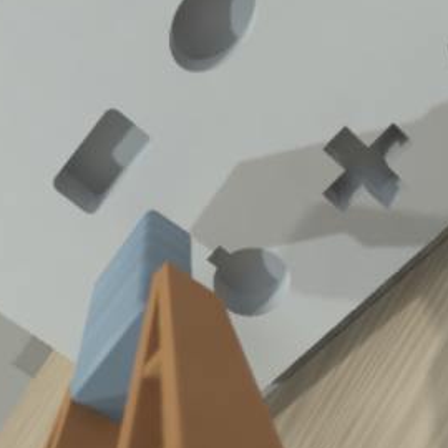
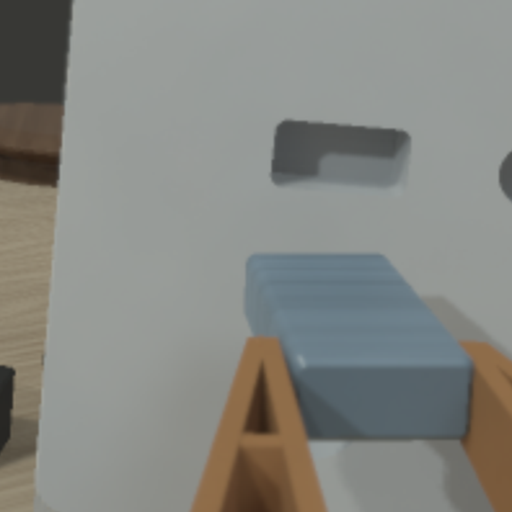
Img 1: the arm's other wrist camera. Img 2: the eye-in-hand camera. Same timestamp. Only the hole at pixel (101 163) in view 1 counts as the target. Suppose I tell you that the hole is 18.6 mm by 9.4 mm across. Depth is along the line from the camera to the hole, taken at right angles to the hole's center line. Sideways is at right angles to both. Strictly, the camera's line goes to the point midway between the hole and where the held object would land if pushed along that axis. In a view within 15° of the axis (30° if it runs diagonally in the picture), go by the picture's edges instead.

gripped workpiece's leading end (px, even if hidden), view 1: (142, 261)
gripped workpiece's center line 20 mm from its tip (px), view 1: (135, 317)
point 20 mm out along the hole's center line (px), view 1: (83, 207)
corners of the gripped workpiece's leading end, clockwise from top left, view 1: (152, 211), (187, 236), (132, 306), (98, 285)
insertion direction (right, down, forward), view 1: [0.01, -0.56, 0.83]
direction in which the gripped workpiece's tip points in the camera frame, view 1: [-0.03, -0.53, 0.85]
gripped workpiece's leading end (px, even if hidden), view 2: (315, 285)
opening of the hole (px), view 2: (341, 158)
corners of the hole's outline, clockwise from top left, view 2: (276, 118), (413, 130), (405, 198), (269, 186)
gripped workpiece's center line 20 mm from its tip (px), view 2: (351, 345)
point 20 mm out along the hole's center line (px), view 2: (367, 192)
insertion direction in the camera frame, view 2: [0.00, -0.12, 0.99]
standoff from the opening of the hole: 14.0 mm
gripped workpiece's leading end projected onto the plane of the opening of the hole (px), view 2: (301, 253)
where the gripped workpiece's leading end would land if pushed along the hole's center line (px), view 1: (148, 227)

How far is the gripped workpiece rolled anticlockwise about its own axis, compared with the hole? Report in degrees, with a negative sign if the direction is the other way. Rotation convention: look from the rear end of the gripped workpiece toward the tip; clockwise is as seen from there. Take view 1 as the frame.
4

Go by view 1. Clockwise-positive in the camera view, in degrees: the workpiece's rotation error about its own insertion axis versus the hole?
-4°

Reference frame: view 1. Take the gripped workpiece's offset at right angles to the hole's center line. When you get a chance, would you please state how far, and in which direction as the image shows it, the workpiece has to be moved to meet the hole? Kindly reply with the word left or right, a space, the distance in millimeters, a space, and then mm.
left 11.3 mm

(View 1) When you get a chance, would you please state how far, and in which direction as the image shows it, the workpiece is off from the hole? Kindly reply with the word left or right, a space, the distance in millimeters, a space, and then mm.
right 11.3 mm

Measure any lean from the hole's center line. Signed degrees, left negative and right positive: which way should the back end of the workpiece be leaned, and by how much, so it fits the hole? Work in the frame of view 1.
-2°

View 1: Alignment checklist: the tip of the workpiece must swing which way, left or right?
right

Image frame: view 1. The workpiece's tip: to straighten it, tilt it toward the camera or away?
Toward, by 3°.

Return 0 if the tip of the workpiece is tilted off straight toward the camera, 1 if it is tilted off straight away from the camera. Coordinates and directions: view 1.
1

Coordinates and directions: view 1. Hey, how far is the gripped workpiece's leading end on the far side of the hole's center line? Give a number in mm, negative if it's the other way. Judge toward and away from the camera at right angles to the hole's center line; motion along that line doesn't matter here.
8.7
